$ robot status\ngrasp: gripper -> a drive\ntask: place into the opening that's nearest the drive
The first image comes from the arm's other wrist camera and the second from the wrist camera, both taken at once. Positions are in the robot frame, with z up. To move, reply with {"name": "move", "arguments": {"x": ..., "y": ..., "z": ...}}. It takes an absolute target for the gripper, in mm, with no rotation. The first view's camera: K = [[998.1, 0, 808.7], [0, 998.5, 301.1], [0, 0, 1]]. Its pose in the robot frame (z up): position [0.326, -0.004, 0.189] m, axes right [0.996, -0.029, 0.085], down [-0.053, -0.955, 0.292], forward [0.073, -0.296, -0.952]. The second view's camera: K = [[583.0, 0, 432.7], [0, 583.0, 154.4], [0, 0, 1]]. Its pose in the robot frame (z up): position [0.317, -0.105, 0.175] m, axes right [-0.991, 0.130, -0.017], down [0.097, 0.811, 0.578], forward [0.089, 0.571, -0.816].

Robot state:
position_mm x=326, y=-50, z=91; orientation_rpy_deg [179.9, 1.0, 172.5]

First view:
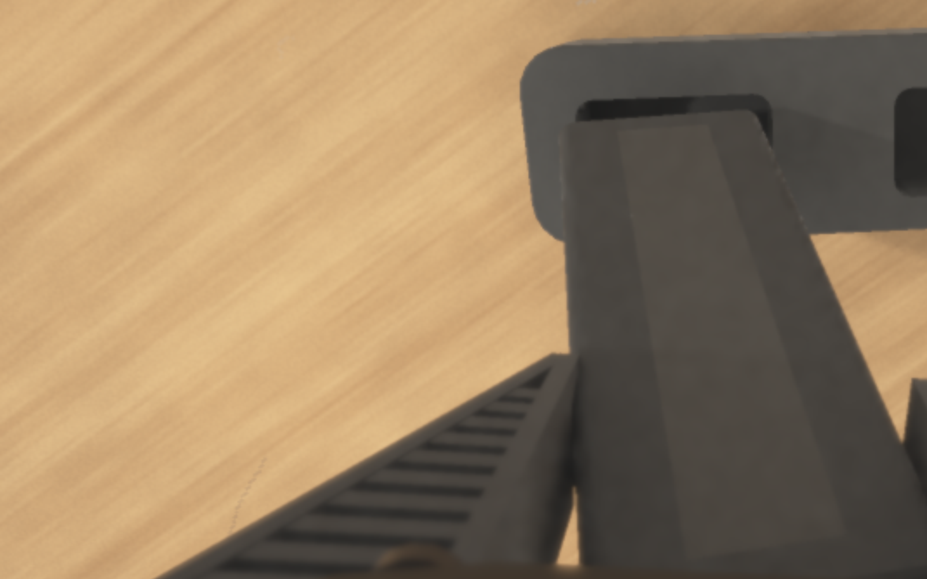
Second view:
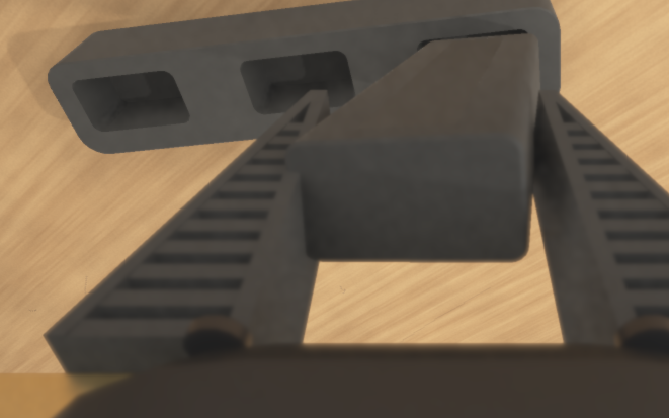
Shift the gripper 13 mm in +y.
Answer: {"name": "move", "arguments": {"x": 326, "y": -37, "z": 91}}
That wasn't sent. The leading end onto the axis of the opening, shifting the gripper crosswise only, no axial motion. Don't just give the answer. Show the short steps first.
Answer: Now at x=326, y=-50, z=91
Move by x=2, y=1, z=0
x: 326 + 2 = 328
y: -50 + 1 = -49
z: 91 + 0 = 91
Answer: {"name": "move", "arguments": {"x": 328, "y": -49, "z": 91}}
